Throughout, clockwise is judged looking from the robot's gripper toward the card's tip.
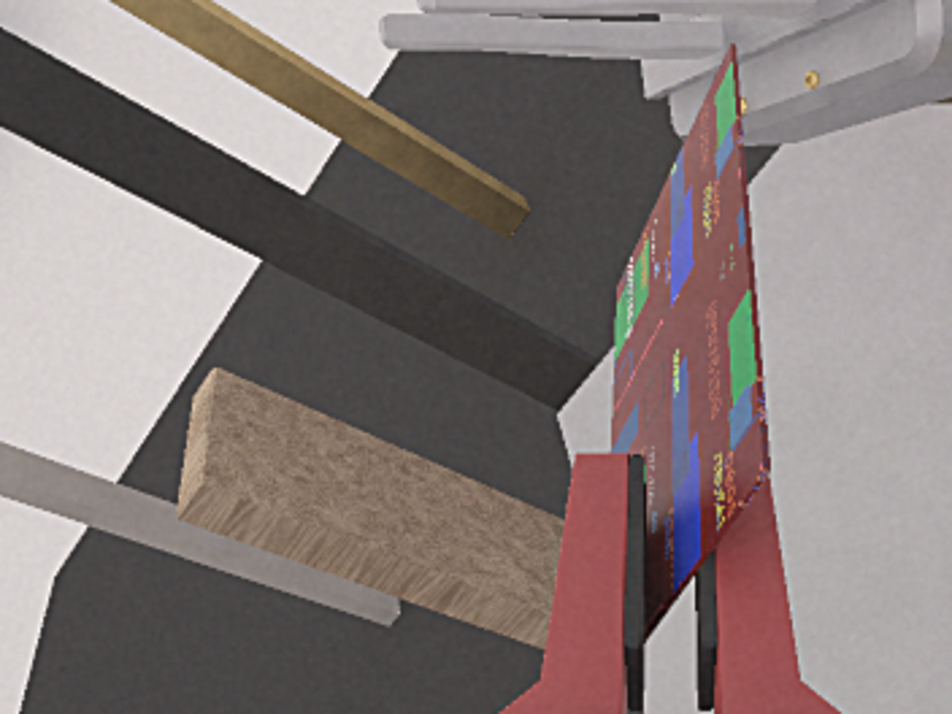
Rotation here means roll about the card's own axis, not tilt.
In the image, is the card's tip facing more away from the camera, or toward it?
Away
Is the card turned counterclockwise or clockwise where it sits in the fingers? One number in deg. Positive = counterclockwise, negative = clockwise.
-21
